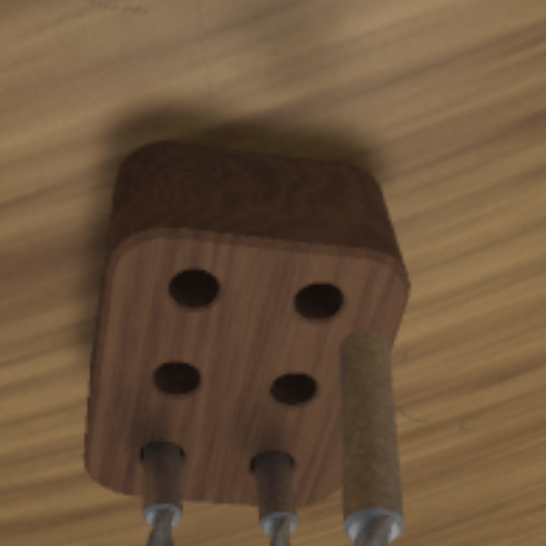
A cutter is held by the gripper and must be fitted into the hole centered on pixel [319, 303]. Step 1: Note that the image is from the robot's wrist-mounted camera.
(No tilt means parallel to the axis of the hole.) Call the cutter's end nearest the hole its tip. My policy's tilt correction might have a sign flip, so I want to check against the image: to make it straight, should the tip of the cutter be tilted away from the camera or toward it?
The tip should be tilted toward the camera.

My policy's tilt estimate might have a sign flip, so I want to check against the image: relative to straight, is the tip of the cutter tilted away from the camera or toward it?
The tip is tilted away from the camera.

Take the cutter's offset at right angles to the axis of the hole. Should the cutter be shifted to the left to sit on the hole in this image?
Yes

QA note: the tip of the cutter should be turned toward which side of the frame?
Left

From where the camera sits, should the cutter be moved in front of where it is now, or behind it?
behind
